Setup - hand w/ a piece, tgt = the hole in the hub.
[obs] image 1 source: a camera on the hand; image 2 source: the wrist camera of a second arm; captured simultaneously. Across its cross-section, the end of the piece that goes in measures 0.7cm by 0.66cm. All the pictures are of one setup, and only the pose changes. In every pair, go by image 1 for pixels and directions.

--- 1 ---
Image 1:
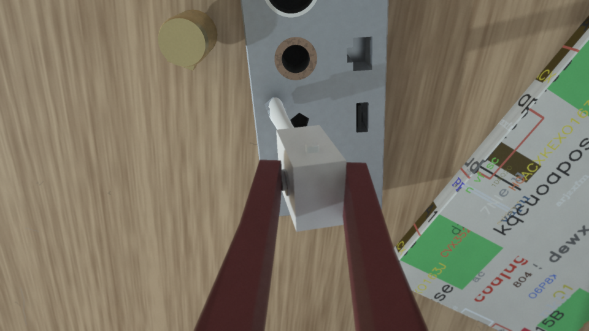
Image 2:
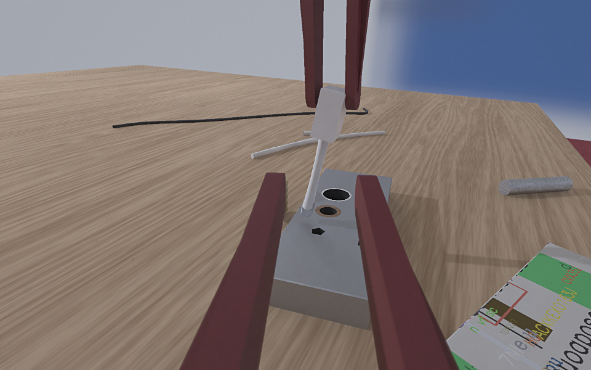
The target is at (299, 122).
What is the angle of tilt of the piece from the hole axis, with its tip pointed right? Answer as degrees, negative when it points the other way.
-10
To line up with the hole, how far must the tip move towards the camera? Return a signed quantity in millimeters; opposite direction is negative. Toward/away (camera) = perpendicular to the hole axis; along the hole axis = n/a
-7.9
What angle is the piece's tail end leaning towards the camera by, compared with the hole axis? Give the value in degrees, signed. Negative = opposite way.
+1
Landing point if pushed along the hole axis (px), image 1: (274, 102)
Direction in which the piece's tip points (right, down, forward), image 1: [-0.19, -0.42, 0.89]

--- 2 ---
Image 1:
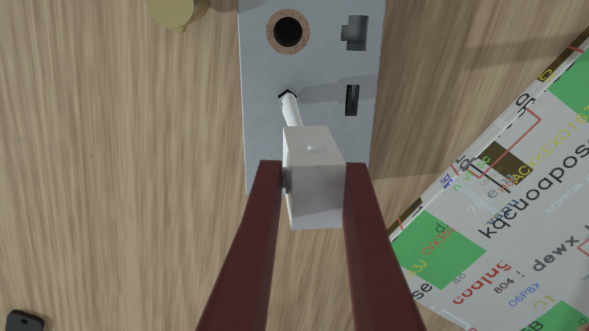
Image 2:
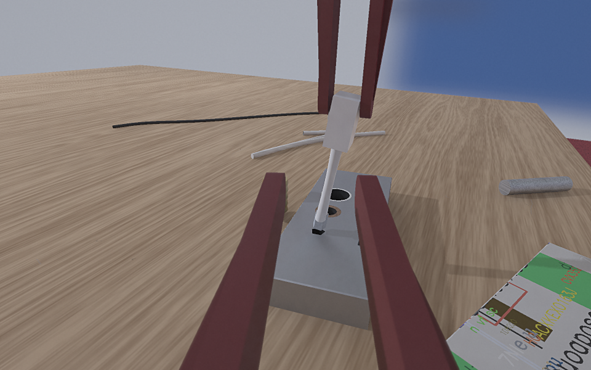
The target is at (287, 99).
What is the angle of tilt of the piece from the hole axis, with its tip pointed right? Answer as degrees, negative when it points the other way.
-8
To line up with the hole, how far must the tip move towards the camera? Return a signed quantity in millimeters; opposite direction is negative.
-0.1
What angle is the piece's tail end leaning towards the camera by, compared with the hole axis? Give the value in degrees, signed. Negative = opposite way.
+2
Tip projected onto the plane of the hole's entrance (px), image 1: (288, 98)
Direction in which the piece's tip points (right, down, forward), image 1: [-0.10, -0.45, 0.89]

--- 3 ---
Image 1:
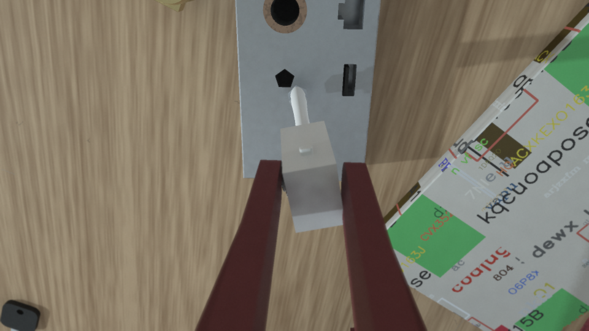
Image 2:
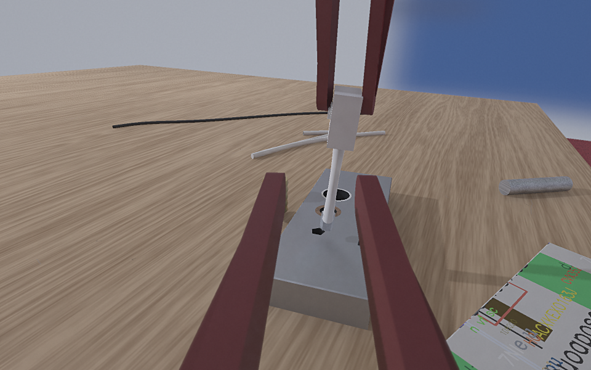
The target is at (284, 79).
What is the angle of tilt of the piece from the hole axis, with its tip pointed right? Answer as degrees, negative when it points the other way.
-5
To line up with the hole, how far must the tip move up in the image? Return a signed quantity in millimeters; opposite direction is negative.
+4.2
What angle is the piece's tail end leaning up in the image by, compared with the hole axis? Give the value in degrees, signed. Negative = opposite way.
-4
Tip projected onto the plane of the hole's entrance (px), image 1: (298, 90)
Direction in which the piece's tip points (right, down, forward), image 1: [-0.04, -0.49, 0.87]

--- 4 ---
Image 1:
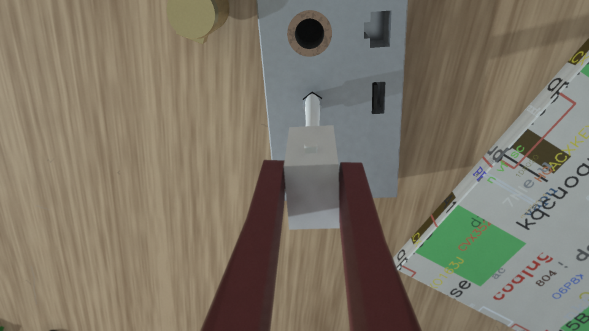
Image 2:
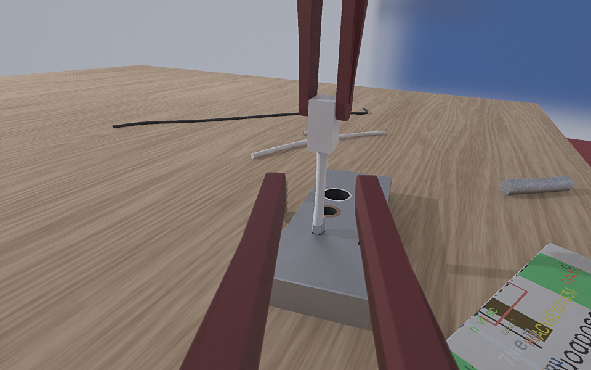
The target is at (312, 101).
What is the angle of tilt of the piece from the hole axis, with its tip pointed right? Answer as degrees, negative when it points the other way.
0
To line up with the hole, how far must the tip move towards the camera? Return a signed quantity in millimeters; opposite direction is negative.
+0.2
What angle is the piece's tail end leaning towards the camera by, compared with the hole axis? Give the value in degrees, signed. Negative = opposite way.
0
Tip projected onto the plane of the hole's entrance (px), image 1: (312, 102)
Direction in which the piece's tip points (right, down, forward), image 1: [0.05, -0.45, 0.89]

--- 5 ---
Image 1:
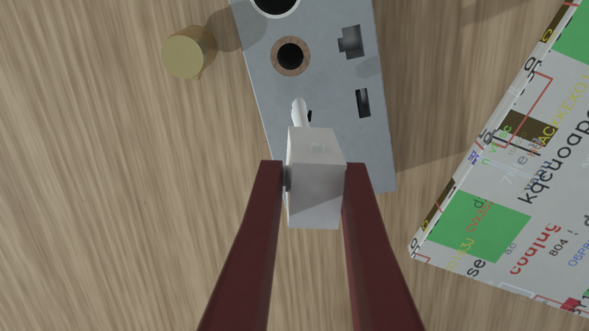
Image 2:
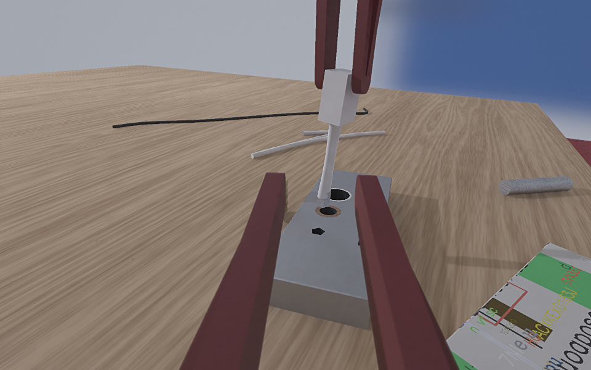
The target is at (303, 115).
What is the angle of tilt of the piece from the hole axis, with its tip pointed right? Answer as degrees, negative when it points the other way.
-5
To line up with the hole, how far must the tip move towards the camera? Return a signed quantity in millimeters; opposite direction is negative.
-7.8
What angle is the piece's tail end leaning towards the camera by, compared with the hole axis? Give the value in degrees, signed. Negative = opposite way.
+2
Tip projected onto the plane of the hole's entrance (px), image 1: (298, 96)
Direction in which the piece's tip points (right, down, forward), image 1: [-0.04, -0.43, 0.90]
